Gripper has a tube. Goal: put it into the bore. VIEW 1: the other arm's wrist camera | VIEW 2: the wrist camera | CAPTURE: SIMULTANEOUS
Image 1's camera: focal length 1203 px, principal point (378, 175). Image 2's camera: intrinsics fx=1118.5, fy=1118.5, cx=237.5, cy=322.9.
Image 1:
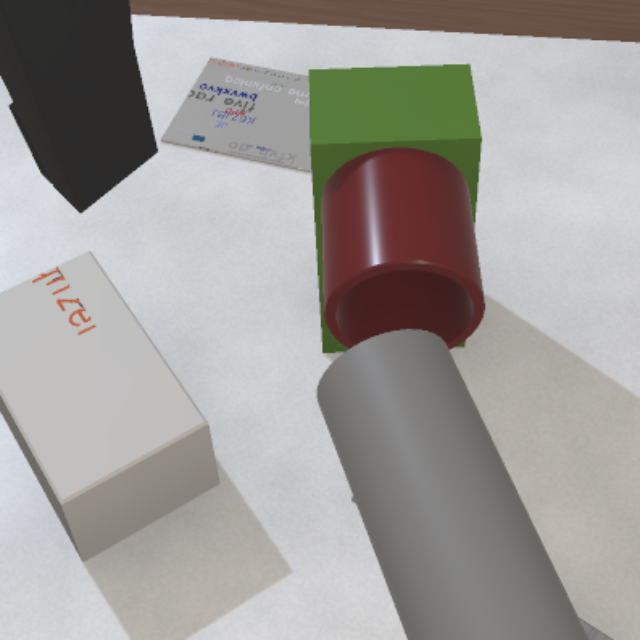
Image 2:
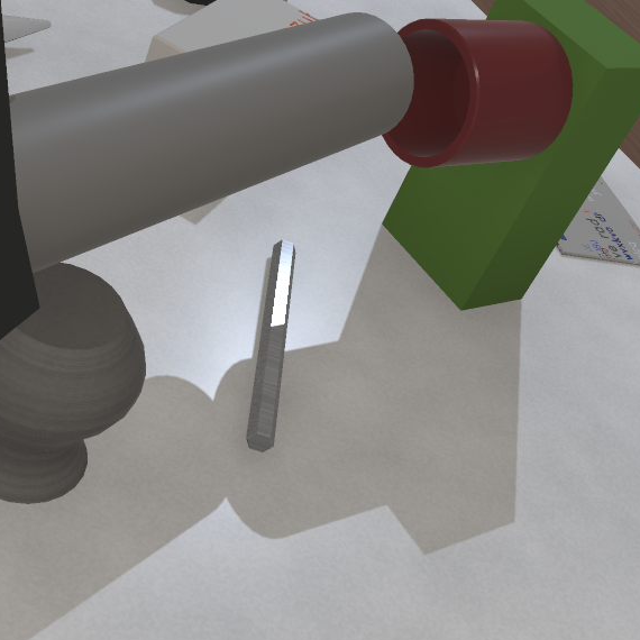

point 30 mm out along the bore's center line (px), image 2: (310, 97)
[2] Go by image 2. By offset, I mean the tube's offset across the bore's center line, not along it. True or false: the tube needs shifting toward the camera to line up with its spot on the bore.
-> True
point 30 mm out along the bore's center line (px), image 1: (416, 455)
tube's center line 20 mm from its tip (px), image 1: (424, 470)
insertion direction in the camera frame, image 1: [-0.05, -0.71, 0.70]
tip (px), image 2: (359, 76)
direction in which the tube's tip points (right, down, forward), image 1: [-0.33, -0.67, 0.66]
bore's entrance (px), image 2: (422, 94)
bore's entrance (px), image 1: (404, 314)
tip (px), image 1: (383, 375)
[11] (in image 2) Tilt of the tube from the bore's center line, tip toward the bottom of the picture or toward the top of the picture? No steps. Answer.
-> up
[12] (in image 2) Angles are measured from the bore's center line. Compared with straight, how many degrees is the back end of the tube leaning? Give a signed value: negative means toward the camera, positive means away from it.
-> -14°
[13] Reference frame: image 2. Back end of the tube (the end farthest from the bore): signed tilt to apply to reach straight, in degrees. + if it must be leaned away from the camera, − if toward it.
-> 14°
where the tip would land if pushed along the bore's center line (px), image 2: (411, 75)
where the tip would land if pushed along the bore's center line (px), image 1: (379, 310)
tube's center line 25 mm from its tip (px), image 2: (284, 100)
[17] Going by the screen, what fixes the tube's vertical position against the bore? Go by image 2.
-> Bring it lower
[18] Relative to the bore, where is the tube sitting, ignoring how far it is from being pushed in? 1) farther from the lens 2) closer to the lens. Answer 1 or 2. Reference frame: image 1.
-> 2
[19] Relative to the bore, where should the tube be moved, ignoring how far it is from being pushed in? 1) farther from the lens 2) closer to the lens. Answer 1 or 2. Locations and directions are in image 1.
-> 1
